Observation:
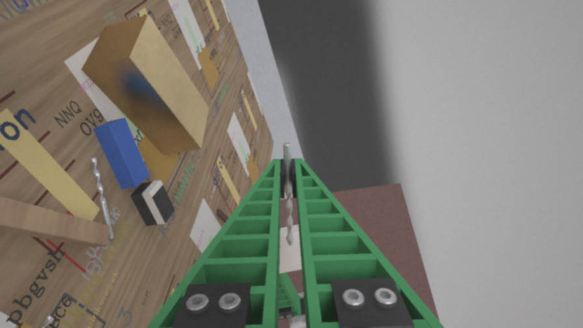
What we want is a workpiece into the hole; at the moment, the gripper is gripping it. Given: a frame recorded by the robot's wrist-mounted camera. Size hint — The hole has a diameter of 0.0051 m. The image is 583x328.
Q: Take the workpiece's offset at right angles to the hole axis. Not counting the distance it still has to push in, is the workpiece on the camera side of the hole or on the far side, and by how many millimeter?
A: On the camera side, 32.3 mm.

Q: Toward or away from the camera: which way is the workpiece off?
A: Toward the camera

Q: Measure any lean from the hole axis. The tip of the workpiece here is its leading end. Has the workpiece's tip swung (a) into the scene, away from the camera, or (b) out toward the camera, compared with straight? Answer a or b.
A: a

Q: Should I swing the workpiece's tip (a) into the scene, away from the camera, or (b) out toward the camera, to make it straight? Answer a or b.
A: b

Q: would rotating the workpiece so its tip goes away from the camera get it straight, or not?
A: no

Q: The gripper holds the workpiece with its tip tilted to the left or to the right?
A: The tip is tilted to the left.

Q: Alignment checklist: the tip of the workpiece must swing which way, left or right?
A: right
